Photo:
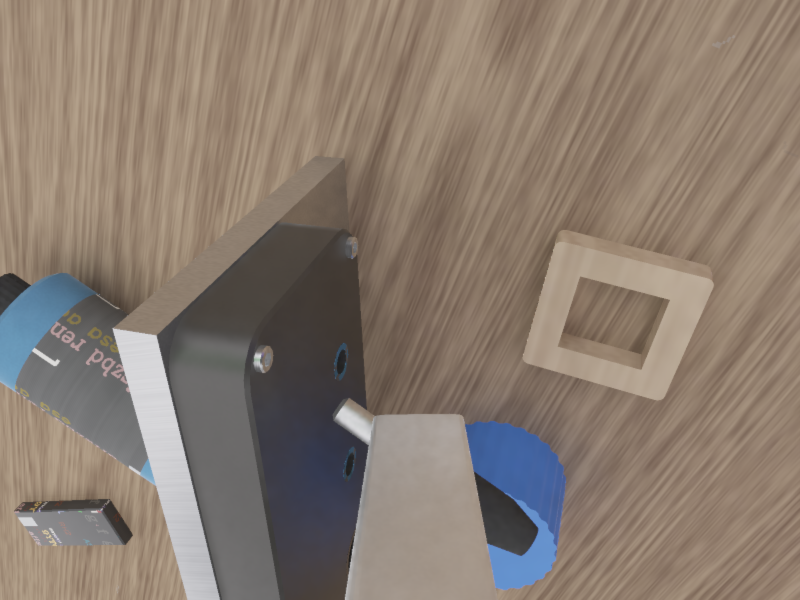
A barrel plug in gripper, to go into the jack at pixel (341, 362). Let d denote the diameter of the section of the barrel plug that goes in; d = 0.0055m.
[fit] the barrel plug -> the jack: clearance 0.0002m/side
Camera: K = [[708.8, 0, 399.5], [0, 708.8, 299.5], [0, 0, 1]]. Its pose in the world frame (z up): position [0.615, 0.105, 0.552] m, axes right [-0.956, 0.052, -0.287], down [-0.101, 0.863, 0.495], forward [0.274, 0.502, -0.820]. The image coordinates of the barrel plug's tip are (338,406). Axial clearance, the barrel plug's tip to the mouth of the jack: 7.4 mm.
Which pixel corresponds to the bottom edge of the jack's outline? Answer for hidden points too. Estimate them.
(339,374)
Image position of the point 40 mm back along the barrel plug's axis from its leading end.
(502,522)
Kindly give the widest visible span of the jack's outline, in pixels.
26 px
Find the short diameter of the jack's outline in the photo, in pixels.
8 px
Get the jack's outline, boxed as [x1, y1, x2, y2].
[336, 349, 345, 374]
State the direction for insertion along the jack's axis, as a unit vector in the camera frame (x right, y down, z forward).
[-0.96, -0.13, 0.26]
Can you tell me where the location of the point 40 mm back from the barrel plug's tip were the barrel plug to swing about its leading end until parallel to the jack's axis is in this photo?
(537,442)
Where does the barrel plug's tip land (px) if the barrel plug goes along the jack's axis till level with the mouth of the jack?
(304,401)
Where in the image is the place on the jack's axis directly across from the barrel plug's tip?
(371,366)
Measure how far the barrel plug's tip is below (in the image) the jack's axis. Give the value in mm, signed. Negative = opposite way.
9.6
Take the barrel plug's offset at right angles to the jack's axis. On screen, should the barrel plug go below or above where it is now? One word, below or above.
above
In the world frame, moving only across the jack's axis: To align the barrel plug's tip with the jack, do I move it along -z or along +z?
-z
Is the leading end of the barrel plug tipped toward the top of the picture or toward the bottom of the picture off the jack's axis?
up
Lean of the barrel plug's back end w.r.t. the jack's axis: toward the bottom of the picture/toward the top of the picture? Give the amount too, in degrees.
down, 25°
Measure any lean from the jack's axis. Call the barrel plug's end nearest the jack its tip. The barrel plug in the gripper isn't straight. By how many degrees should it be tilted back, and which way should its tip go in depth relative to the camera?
15°, tip away from the camera
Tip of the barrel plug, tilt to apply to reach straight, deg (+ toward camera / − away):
-15°
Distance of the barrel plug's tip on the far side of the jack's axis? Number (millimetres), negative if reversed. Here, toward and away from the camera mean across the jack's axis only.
-18.5
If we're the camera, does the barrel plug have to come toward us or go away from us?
away from us
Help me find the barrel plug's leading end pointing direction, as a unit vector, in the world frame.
[0.86, -0.51, -0.09]
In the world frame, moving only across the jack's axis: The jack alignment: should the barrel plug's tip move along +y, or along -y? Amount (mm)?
+y, 4.4 mm
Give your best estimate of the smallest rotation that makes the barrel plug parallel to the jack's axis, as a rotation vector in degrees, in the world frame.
[0, -5, 29]
